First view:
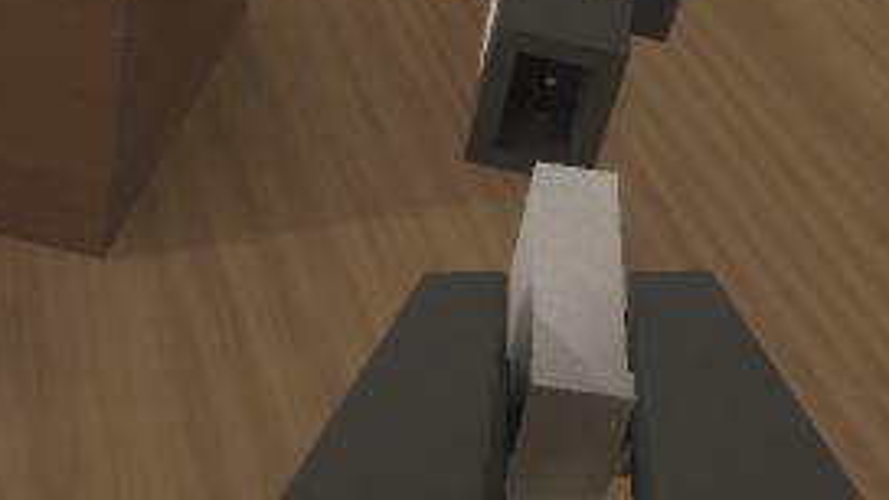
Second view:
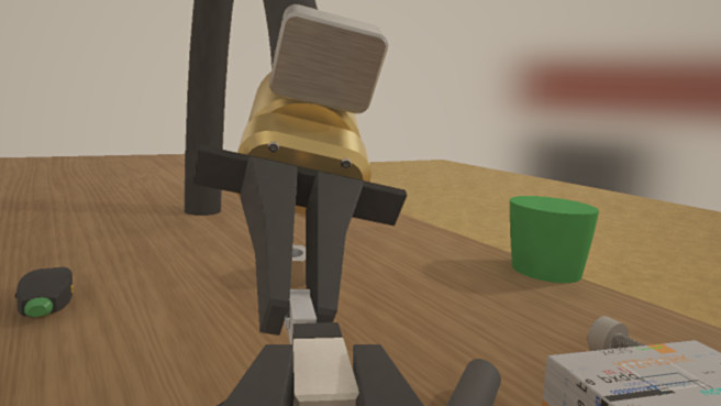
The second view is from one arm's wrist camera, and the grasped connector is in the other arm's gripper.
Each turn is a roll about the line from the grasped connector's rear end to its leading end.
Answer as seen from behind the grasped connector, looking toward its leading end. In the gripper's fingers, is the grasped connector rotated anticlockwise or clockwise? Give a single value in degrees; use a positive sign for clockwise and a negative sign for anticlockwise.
11
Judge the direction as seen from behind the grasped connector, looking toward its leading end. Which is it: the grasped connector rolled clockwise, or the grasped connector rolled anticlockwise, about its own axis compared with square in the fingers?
Clockwise
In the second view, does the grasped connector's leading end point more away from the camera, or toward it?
Toward
